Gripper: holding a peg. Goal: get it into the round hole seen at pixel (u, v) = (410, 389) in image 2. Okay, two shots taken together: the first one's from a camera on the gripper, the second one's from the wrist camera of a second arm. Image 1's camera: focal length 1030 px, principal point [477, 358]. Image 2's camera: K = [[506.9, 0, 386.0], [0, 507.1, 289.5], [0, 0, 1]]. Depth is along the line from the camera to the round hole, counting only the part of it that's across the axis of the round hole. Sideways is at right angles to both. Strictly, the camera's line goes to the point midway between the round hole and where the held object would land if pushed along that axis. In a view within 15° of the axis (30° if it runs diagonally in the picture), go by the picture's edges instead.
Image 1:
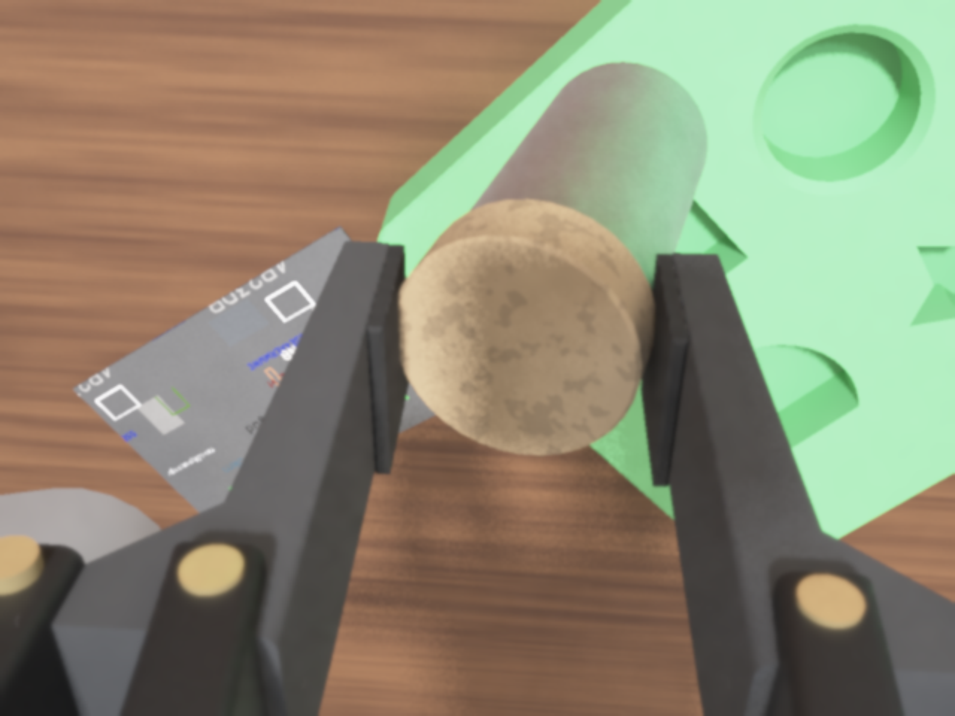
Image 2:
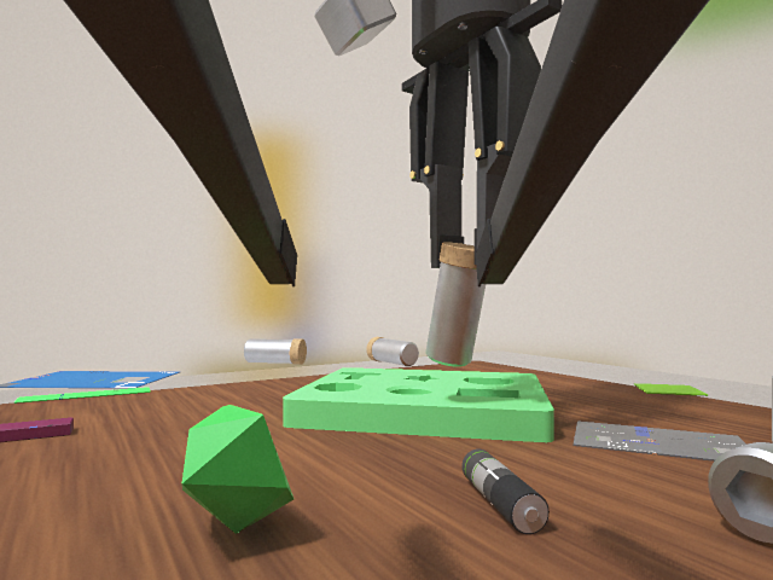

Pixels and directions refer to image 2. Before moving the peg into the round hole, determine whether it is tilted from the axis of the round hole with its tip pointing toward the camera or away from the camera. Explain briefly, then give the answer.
If it were straight, the peg would be seen about 83° from end-on
It's seen about 72° from end-on
Its tail end leans 83 - 72 = 11° toward the camera, so its tip points away from the camera
Final answer: away
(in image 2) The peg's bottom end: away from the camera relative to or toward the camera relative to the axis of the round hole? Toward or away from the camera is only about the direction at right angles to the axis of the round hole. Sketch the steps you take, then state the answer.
Image 2: tip at [447, 359], round hole at [410, 389]
Image 1: tip at [625, 139], round hole at [842, 113]
Let g be the gap along the axis, d the offset away from image 2's camera, and s the offset to the right in image 2
s ≈ 23.2 mm
In image 2 it looks 17.9 mm out along the axis: 0.98 g + 0.18 d - 0.01 s = 17.9
In image 1 it looks -16.5 mm out along the axis: 0.42 g + 0.89 d + 0.18 s = -16.5
Solving: g = 24.9 mm, d = -35.0 mm
Final answer: toward
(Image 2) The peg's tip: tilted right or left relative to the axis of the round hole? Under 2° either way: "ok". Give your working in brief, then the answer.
Tip at [447, 359]
50 mm back along its center line: [462, 277]
If it were straight, that would be at [447, 275]
The difference has a component of 14.0 px right
At about 1.73 px/mm, that's 14.0 / 1.73 = 8.1 mm
Its tail end leans asin(8.1 / 50) = 9° that way, so its tip points left
Final answer: left
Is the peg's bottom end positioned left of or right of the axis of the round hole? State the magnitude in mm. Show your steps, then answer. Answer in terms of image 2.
Tip at [447, 359], round hole at [410, 389]
Gap along the axis ≈ 25.0 mm
Pushed straight in, it lands at [447, 401]
Its miss has a component of 37.0 px right
Scale that way ≈ 1.6 px/mm
Offset = 37.0 / 1.6 = 23.1 mm
Final answer: 23.1 mm right
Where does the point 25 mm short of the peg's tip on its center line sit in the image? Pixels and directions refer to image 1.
[593, 201]
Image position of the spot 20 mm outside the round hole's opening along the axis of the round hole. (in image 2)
[410, 359]
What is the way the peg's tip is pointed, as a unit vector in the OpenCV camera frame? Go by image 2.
[-0.15, 0.97, 0.19]
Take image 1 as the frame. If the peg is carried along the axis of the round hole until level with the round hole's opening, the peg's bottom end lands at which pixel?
[617, 90]
